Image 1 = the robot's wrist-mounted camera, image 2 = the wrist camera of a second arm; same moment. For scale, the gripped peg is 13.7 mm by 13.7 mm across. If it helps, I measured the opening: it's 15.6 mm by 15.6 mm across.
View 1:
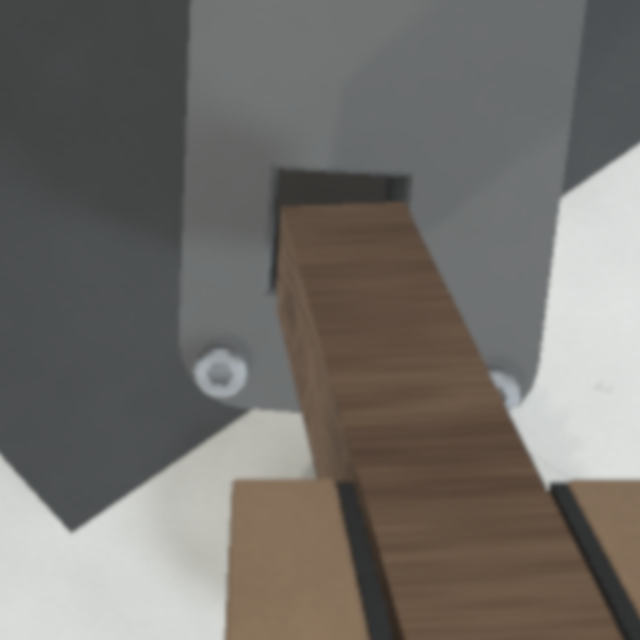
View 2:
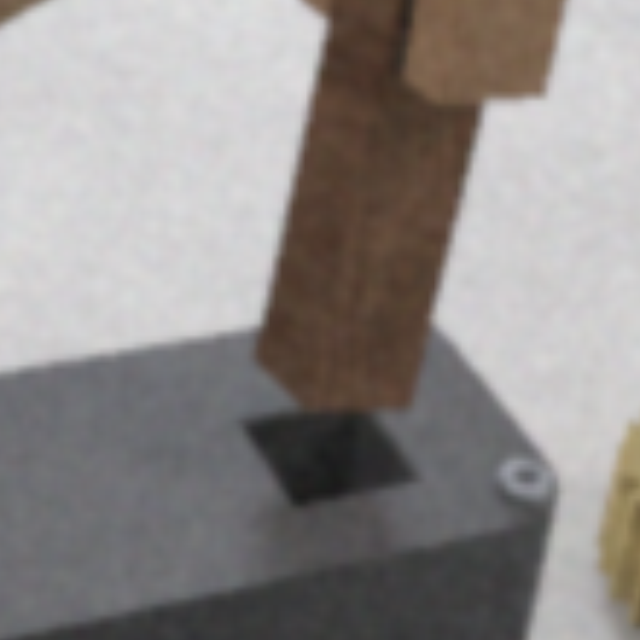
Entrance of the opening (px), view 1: [336, 235]
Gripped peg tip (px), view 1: [339, 257]
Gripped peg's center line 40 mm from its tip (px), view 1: [438, 536]
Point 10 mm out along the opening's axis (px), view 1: [338, 264]
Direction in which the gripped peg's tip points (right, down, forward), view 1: [-0.06, -0.45, 0.89]
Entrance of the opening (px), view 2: [329, 449]
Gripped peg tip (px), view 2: [330, 384]
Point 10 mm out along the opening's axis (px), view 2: [337, 381]
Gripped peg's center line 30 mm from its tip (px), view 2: [388, 135]
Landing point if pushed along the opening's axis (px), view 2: [322, 450]
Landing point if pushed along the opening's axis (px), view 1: [337, 229]
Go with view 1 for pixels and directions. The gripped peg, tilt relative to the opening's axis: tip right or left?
Left
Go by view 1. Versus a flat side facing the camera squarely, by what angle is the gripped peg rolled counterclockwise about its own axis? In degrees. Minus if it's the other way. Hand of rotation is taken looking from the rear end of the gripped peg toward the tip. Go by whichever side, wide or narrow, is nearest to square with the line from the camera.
-20
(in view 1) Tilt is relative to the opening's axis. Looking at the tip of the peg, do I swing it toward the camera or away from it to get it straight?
Away
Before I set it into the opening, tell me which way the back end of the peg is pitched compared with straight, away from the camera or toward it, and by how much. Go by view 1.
Away from the camera by 14°
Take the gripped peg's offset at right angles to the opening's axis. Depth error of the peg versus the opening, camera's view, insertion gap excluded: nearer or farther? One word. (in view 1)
nearer
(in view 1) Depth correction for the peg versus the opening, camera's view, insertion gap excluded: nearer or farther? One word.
farther
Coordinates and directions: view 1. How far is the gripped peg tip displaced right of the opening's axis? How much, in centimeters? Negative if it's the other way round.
0.02
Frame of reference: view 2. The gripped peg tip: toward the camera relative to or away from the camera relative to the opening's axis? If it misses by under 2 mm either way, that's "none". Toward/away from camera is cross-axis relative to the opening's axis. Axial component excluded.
none
